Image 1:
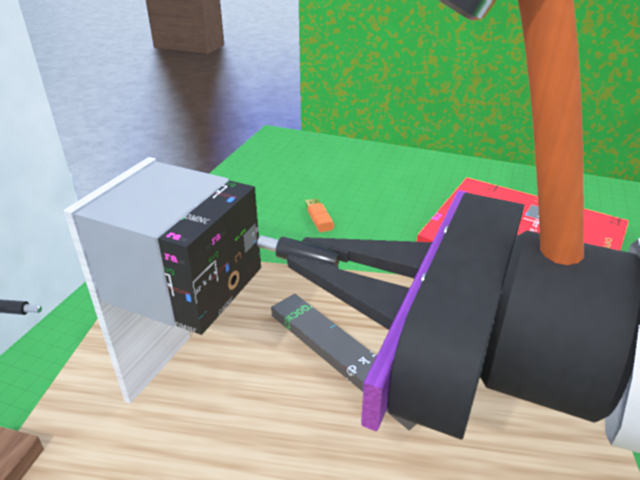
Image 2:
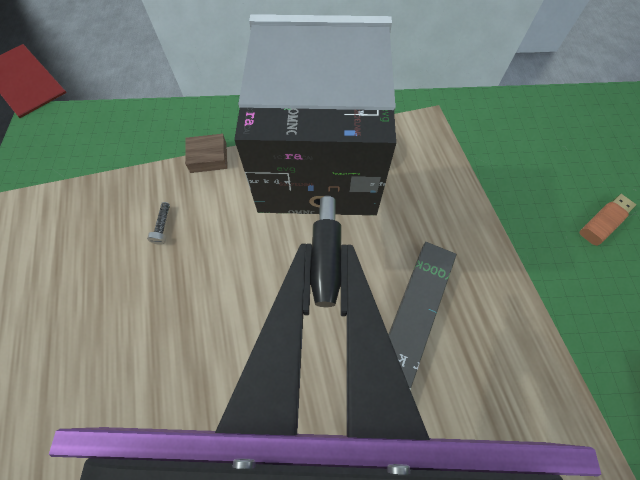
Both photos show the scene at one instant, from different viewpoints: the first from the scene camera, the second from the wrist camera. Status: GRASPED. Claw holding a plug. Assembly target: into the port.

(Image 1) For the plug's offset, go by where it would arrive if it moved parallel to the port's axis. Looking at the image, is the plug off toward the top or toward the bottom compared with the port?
It's off toward the top of the image.

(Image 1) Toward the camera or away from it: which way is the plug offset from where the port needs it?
Toward

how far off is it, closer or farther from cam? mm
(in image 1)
closer, 15 mm
